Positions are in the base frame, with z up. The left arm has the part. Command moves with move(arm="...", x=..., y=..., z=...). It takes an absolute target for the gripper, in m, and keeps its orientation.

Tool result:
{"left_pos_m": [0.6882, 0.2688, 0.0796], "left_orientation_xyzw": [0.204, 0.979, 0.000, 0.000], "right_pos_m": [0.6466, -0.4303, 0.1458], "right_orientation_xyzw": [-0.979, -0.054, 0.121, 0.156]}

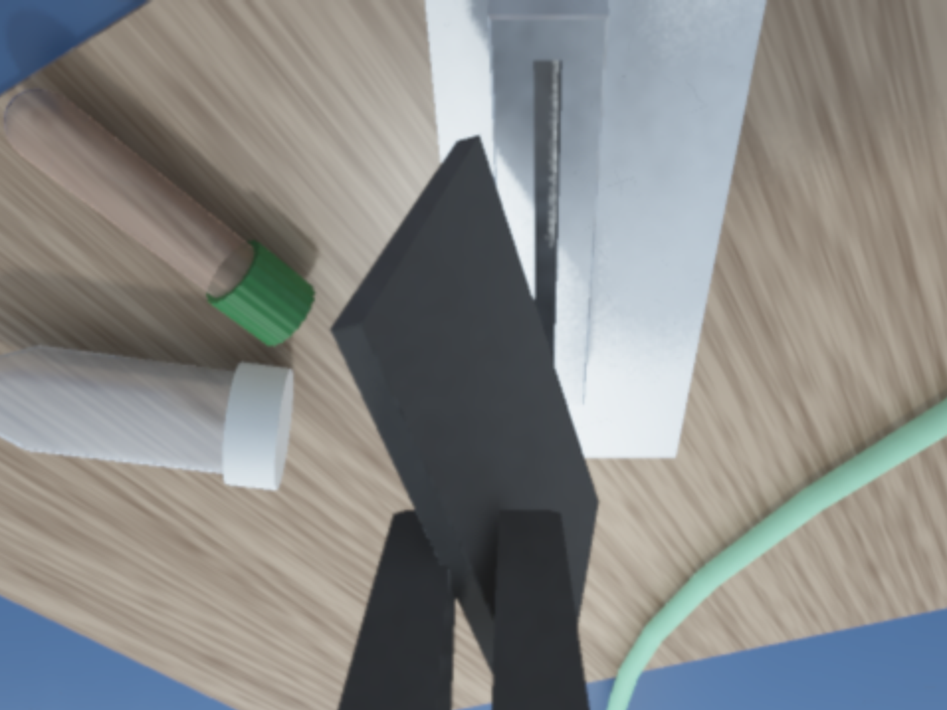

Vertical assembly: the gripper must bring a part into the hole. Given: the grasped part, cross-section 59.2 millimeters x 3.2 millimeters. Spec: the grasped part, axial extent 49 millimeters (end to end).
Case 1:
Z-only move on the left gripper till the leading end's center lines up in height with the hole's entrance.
move(arm="left", x=0.6882, y=0.2688, z=0.0663)
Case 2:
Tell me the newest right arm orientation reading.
[-0.979, -0.054, 0.121, 0.156]
